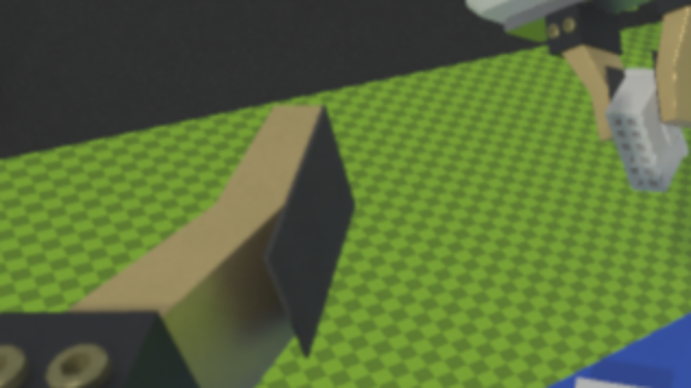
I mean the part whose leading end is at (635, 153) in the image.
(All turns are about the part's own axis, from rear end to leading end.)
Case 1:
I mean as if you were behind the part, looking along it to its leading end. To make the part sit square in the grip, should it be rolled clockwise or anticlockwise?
clockwise

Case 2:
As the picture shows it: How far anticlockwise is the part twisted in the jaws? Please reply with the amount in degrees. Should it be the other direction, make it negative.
-18

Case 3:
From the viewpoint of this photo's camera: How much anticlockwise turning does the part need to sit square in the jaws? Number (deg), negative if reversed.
18
